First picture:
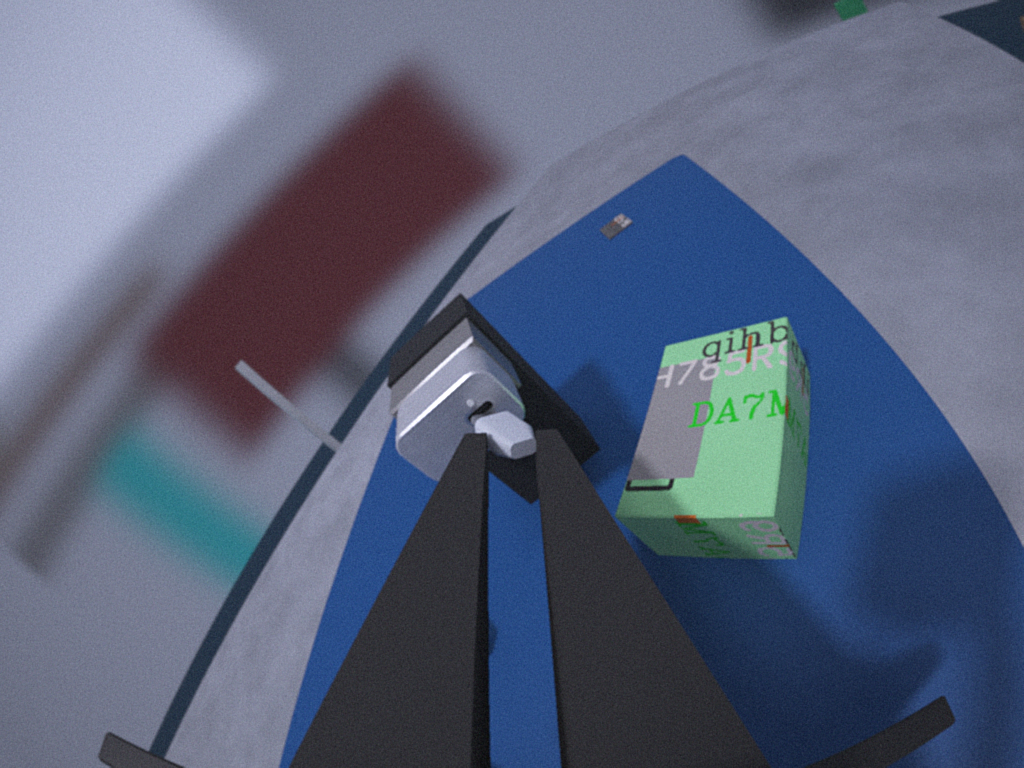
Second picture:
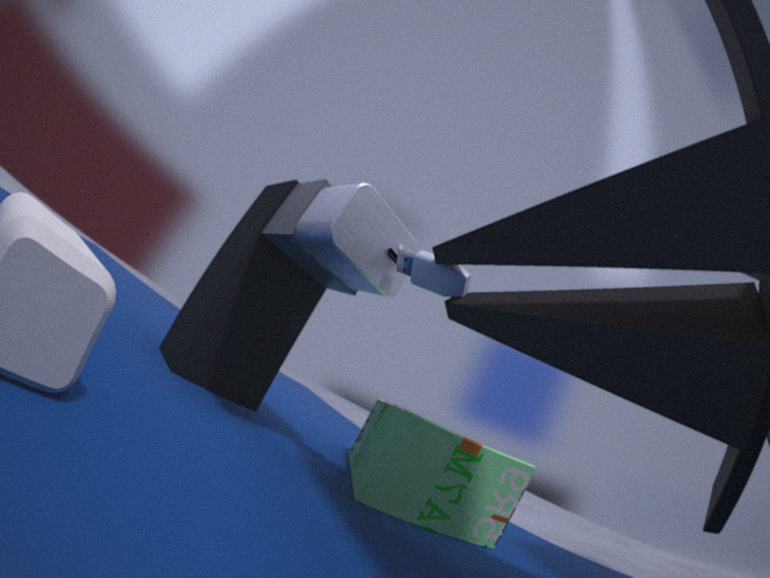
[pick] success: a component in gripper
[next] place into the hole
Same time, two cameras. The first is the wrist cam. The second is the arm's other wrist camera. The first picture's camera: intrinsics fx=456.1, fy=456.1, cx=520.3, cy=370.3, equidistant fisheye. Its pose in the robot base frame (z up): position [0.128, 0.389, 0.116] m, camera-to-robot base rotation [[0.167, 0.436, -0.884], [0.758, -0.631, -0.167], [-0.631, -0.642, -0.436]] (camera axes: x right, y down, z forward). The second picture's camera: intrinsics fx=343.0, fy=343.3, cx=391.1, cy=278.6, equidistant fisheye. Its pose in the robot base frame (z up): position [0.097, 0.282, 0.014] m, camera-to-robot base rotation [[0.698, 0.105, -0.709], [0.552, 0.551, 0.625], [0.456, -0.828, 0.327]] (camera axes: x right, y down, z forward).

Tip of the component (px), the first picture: x=483, y=417
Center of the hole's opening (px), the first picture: x=480, y=411
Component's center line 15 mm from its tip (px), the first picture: x=506, y=434
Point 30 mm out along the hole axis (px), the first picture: x=496, y=473
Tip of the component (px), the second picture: x=398, y=260
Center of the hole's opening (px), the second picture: x=394, y=257
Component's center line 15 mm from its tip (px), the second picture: x=438, y=275
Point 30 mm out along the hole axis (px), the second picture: x=471, y=266
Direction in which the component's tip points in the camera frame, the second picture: [-0.83, -0.33, 0.46]
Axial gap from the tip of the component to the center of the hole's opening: 2 mm
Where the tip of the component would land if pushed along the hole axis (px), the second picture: x=393, y=259
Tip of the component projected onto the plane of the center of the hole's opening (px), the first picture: x=482, y=413
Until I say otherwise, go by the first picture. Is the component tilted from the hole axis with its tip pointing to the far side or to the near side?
Far side
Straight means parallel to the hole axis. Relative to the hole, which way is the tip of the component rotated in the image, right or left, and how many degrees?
Left, 17 degrees
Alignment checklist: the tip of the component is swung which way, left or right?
left
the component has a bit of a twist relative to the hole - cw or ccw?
cw
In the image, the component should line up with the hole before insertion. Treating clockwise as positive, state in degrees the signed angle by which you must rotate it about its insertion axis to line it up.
-38°
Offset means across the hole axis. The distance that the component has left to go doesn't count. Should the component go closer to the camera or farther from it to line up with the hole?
Closer
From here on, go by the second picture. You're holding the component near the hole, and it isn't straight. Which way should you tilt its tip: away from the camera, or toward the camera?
away
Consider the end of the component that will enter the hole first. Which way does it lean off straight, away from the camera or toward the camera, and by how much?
Toward the camera, 14°
